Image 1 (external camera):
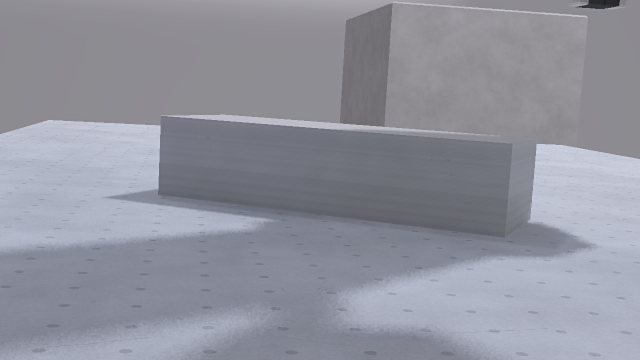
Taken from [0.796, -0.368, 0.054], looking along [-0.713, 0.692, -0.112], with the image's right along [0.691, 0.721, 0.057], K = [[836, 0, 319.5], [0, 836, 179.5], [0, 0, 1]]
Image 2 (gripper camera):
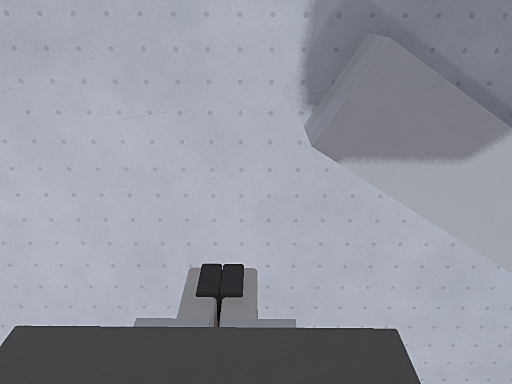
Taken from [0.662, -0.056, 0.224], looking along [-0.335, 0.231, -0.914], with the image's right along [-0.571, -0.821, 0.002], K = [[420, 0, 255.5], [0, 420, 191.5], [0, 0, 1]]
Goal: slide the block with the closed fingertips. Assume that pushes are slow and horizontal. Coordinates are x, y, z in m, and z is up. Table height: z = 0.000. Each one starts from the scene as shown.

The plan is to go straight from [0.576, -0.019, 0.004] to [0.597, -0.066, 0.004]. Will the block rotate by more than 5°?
Yes.

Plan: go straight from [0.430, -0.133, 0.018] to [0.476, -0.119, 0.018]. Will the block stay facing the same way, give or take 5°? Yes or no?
Yes

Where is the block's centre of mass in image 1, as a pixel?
[344, 167]
